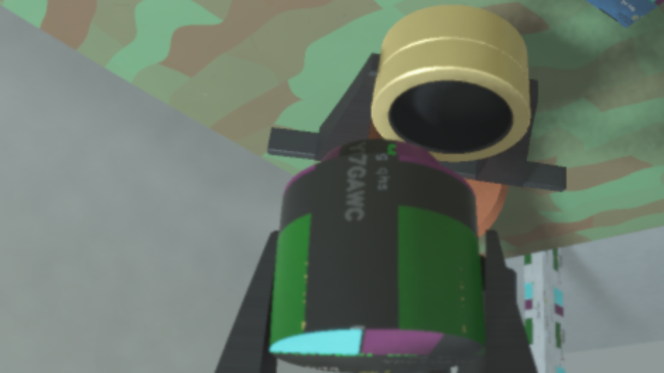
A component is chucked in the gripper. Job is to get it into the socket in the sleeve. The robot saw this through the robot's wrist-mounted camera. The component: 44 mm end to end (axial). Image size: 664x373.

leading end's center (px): (380, 173)
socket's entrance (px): (450, 120)
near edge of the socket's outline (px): (457, 82)
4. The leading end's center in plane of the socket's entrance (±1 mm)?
no
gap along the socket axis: 23.1 mm
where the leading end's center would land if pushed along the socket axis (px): (389, 98)
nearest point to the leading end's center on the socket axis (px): (447, 193)
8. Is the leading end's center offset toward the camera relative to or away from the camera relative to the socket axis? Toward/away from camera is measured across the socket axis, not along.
toward
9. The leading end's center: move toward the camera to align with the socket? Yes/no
no
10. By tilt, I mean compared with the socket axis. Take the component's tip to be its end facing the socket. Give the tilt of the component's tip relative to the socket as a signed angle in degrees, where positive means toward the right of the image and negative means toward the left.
-4°
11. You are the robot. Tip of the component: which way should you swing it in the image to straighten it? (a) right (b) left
a
